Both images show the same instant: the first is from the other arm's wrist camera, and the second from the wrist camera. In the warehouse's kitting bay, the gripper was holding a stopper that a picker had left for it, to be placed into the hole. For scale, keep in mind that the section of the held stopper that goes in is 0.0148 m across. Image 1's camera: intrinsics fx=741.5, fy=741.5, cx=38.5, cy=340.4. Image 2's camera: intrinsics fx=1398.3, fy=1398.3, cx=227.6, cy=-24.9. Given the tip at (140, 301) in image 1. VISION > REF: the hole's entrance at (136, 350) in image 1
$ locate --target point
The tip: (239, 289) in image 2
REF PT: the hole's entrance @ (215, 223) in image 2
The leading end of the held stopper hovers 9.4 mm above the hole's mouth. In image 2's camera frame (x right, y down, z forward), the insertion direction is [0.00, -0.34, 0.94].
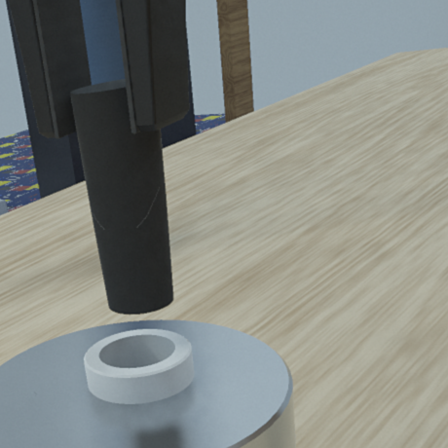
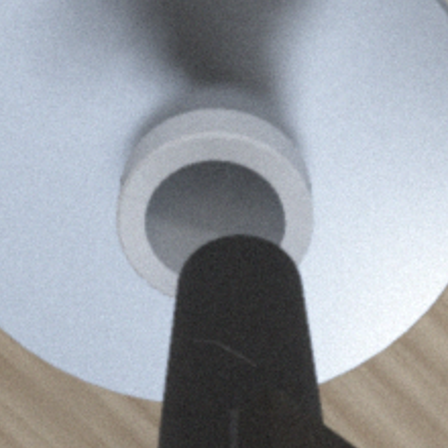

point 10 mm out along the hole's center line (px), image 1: (130, 305)
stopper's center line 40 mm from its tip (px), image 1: (114, 99)
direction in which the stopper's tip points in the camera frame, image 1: [0.17, 0.90, 0.39]
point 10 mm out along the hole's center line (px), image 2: (214, 271)
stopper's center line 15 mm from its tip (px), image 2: (241, 376)
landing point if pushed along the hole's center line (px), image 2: (239, 243)
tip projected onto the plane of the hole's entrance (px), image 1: (146, 343)
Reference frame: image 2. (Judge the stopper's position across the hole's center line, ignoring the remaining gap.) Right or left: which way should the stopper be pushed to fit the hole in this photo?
It should be pushed to the left.
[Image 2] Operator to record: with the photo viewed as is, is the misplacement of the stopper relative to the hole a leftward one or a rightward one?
Rightward
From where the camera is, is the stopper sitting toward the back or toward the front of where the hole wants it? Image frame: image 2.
back
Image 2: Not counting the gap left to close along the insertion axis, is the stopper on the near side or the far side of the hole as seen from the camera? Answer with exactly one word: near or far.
far
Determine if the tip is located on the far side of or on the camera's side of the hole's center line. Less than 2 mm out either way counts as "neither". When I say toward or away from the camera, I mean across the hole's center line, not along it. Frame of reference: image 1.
far side
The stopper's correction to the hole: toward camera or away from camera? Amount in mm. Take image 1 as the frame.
Toward camera, 3.0 mm.
